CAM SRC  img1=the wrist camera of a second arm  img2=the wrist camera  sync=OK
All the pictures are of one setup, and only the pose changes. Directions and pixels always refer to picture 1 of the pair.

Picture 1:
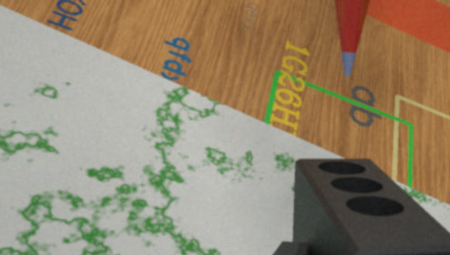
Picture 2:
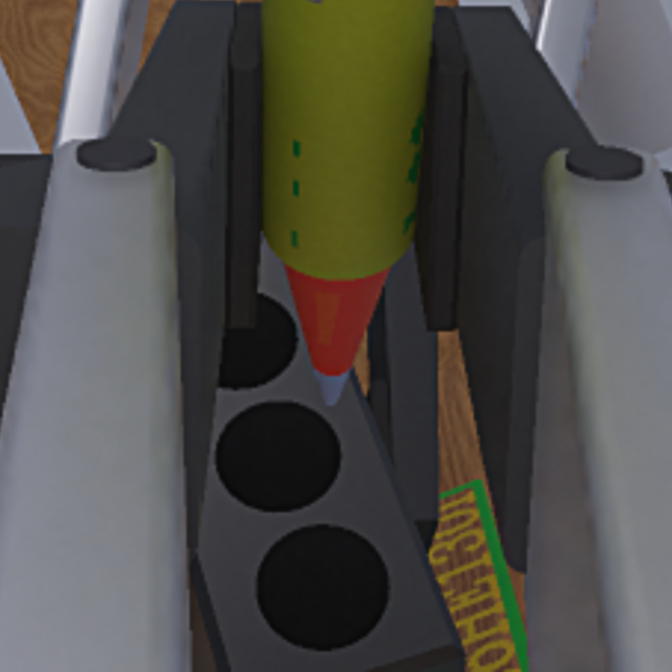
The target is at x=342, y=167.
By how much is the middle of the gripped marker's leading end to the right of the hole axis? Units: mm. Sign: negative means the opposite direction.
-0.3

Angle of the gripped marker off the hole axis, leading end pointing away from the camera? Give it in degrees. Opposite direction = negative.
3.9

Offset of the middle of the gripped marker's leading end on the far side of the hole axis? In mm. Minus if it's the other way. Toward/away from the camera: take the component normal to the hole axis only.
-4.8

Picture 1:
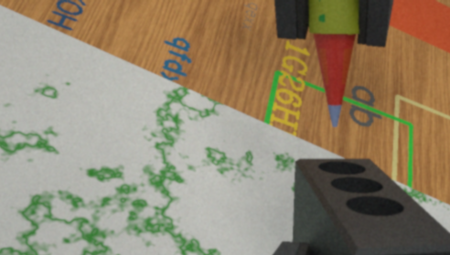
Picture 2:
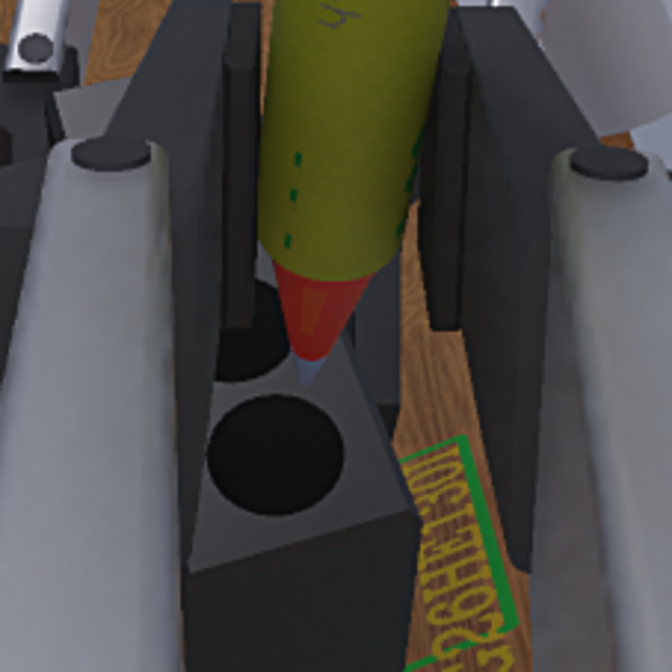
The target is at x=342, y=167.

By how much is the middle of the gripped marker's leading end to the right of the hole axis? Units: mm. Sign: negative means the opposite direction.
-2.8

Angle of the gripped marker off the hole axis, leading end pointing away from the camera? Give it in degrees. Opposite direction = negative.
-1.0

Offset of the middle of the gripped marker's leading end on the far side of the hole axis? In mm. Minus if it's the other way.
-0.5

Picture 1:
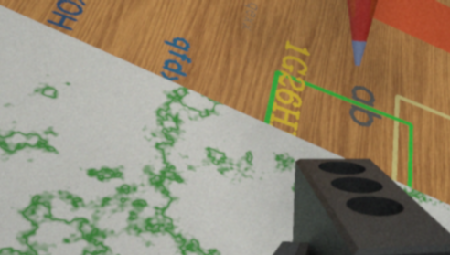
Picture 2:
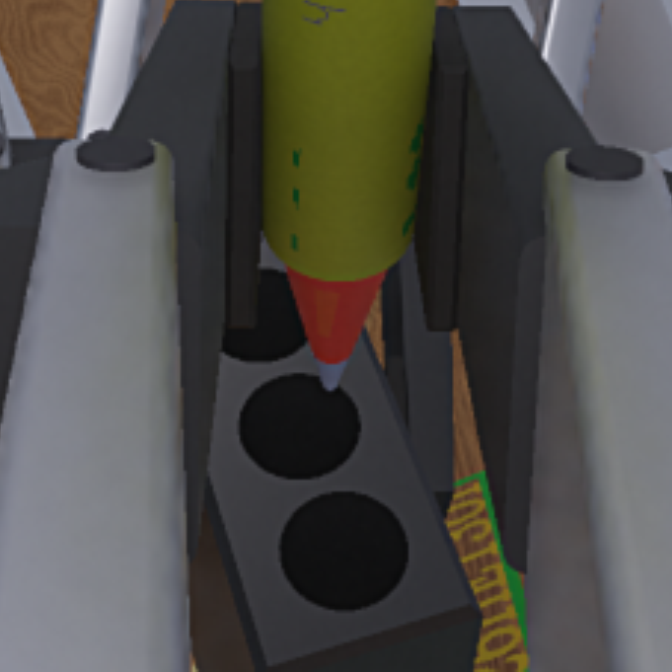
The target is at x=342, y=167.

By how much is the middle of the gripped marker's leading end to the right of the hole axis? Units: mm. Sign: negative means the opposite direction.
2.3

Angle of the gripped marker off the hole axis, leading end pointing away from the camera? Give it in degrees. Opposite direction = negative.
0.0

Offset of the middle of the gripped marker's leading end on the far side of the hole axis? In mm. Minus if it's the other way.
-1.2

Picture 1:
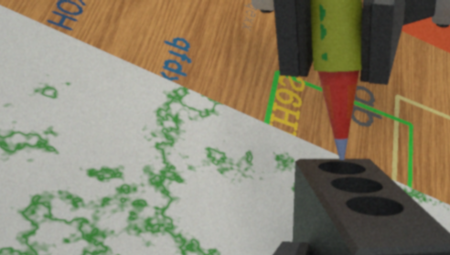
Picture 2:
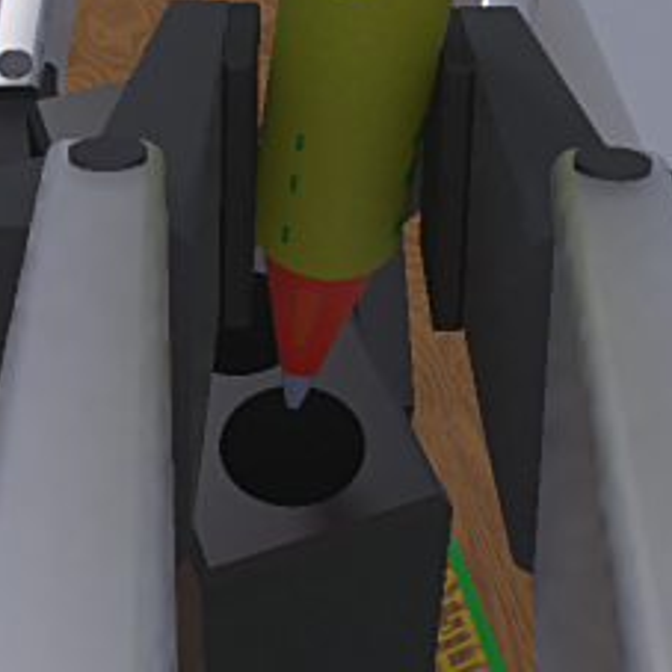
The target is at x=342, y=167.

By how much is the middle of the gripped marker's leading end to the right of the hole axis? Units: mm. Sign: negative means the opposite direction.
-0.2

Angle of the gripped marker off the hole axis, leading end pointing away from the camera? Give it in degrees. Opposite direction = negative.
-0.6

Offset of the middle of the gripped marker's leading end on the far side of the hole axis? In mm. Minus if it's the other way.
-2.3

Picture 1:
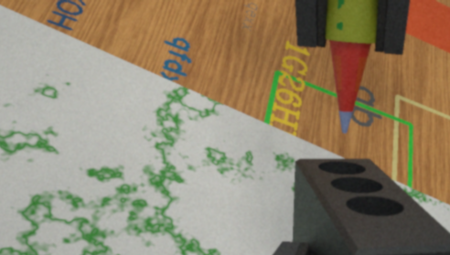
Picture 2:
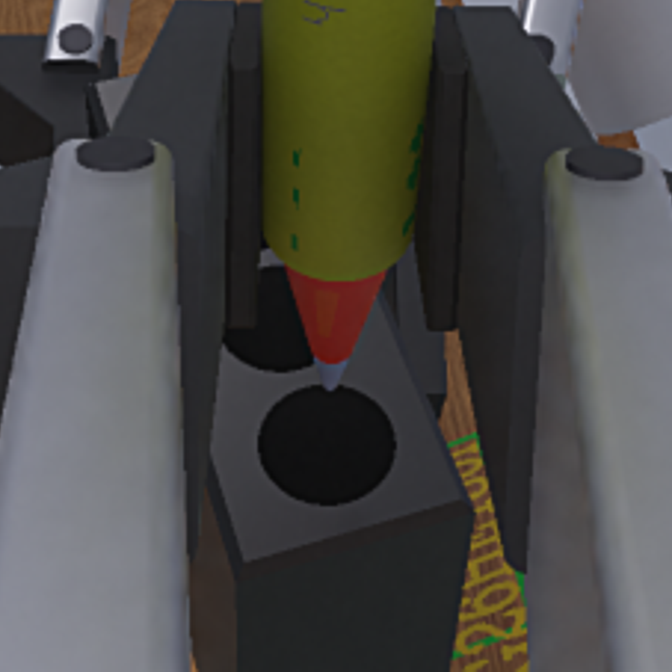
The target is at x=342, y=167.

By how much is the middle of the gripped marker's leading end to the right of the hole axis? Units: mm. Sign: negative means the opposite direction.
0.0

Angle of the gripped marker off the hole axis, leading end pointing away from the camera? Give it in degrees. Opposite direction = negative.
0.0

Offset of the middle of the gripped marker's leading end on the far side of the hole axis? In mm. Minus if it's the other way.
0.0

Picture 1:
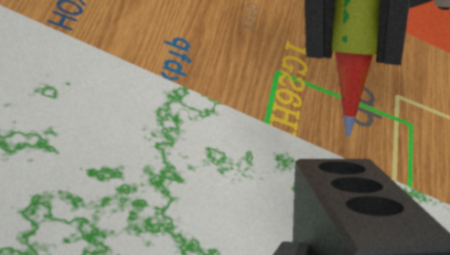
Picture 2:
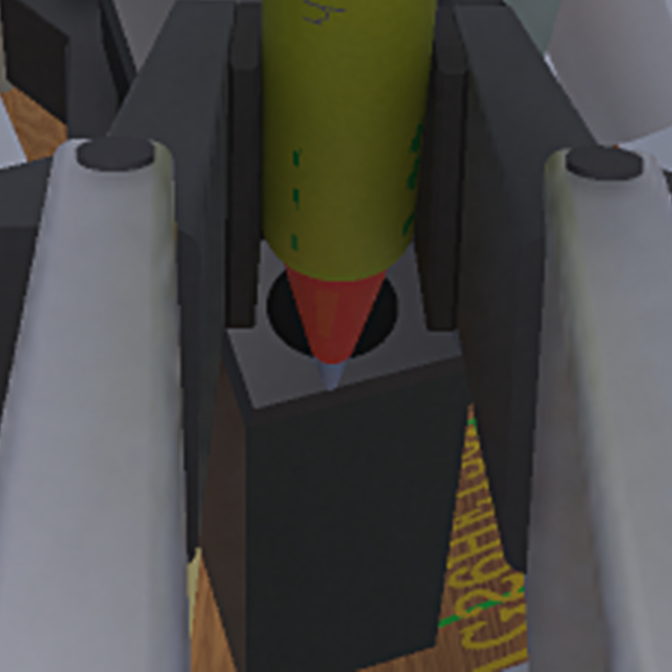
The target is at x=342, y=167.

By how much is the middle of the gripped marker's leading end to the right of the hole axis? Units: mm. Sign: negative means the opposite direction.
1.1

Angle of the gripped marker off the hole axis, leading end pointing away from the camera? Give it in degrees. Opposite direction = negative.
-1.8

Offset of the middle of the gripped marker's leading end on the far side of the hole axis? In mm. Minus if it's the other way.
14.2
